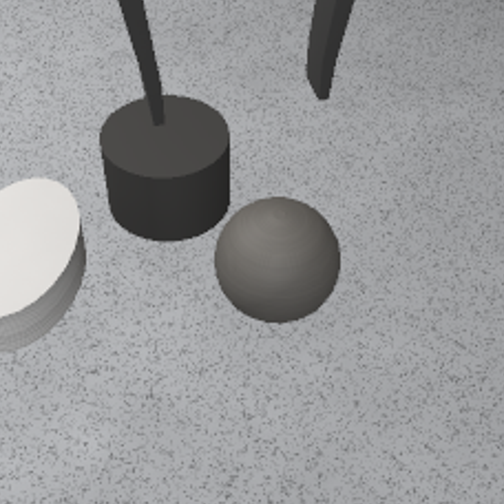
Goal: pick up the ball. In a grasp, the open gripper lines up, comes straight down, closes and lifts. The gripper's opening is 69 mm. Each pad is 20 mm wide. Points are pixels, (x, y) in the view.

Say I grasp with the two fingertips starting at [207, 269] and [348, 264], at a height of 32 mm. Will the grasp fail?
No
